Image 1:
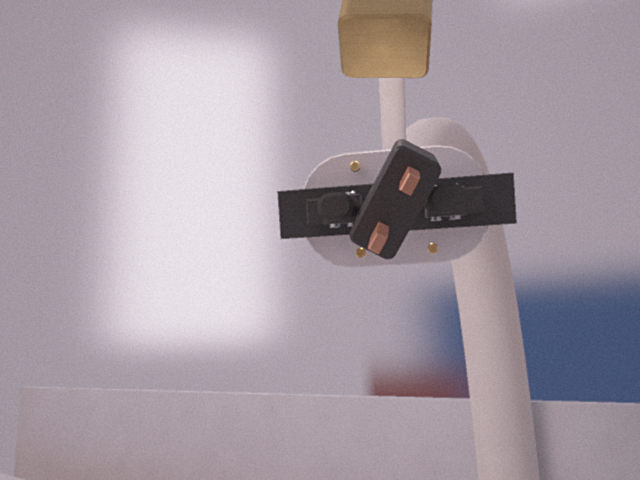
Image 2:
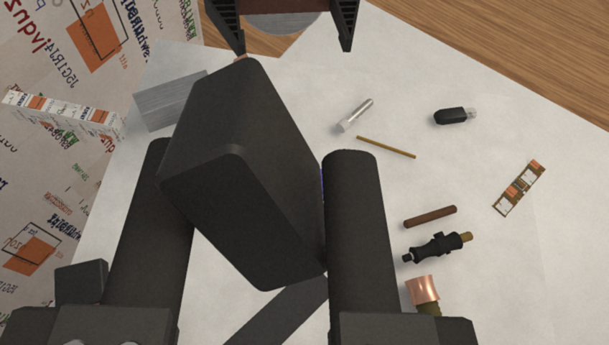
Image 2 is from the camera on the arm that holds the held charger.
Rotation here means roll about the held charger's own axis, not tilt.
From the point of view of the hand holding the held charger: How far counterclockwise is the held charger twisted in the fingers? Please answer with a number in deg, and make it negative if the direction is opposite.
32
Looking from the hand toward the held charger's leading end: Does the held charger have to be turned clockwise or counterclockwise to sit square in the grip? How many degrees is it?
clockwise, 32°
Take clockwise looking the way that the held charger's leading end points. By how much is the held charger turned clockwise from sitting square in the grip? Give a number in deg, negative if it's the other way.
-32
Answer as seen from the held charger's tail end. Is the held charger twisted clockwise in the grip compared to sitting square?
no
